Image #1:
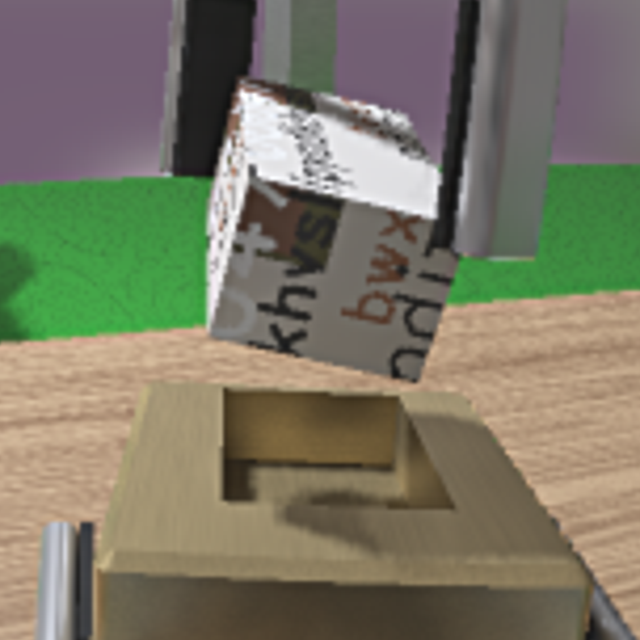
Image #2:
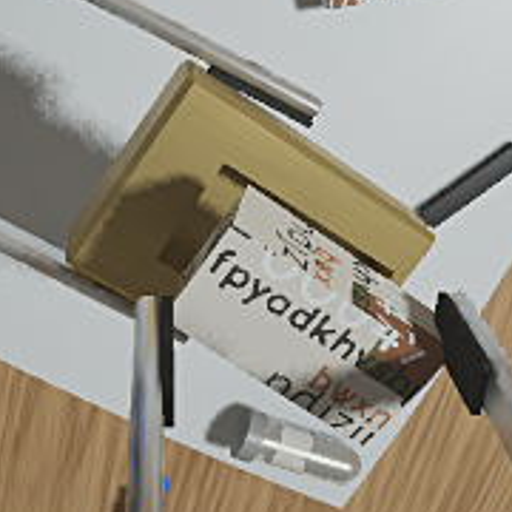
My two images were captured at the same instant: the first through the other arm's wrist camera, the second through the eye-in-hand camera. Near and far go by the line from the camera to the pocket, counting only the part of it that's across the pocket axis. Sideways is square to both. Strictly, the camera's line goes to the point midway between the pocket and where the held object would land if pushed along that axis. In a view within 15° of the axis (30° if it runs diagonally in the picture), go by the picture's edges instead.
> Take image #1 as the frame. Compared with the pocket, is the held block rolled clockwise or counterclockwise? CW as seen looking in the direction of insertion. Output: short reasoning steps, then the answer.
Across its leading end, its midline runs from (208, 258) to (390, 299)
Matched to the pocket, that would run from (208, 256) to (391, 300)
So it's rolled about 2° counterclockwise
=> counterclockwise
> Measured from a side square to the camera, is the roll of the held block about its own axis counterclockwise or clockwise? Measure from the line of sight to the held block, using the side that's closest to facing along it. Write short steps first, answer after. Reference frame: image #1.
Across its leading end, its midline runs from (208, 258) to (390, 299)
Square to the camera, that would run from (210, 252) to (391, 305)
So it's rolled about 10° counterclockwise
=> counterclockwise
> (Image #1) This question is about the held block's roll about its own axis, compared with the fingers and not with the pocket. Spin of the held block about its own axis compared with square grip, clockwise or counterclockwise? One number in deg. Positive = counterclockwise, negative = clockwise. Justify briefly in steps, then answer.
Across its leading end, its midline runs from (208, 258) to (390, 299)
Square in the fingers, that would run from (222, 280) to (372, 277)
So it's rolled about 31° clockwise
=> -31
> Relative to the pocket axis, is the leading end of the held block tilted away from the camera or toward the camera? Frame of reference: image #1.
away
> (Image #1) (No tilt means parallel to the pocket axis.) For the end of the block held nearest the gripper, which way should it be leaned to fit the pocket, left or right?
left
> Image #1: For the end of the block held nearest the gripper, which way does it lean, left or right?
right
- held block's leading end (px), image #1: (300, 278)
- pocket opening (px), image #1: (323, 440)
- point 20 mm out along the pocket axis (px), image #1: (332, 307)
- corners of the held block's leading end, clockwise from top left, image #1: (209, 198), (369, 235), (418, 384), (207, 337)
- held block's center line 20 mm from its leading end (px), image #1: (337, 147)
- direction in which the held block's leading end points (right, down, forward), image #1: [-0.19, 0.87, 0.45]
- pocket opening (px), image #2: (279, 266)
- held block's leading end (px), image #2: (311, 294)
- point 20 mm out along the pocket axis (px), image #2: (295, 302)
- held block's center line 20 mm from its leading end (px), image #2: (303, 340)
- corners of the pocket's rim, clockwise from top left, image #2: (224, 162), (395, 272), (326, 357), (155, 258)
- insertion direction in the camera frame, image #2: [-0.06, -0.31, 0.95]
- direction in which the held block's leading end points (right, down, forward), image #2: [0.23, -0.34, 0.91]
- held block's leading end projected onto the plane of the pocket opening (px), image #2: (290, 252)
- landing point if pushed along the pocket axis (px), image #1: (291, 439)
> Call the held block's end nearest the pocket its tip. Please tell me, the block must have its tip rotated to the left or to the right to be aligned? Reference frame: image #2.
To the left.
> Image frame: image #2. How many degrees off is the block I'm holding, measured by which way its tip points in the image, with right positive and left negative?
16°
